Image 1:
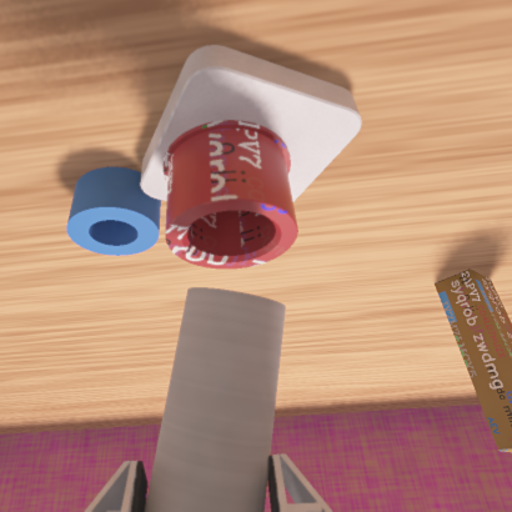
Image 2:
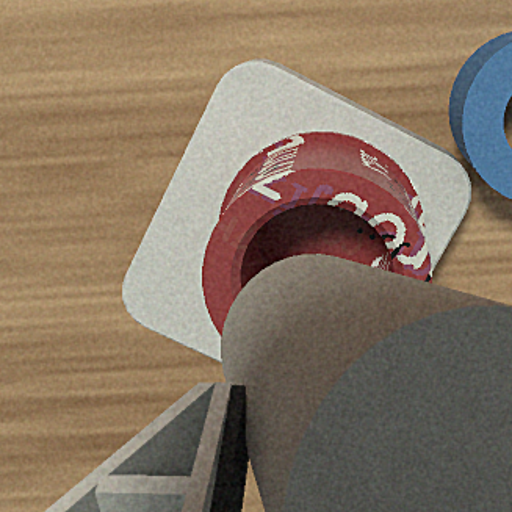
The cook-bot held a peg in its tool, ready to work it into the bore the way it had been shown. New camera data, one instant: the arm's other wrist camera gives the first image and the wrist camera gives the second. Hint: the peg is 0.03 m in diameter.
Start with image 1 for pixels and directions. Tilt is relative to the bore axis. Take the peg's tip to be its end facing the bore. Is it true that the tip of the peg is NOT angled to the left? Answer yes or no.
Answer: yes
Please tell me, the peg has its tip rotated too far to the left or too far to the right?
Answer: Too far to the right.
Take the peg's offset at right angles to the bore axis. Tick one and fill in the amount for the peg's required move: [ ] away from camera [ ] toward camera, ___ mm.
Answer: Away from camera, 2.5 mm
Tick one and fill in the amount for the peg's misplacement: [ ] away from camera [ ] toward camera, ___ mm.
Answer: Toward camera, 2.5 mm
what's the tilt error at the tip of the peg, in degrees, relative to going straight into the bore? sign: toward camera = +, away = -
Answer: +15.6°
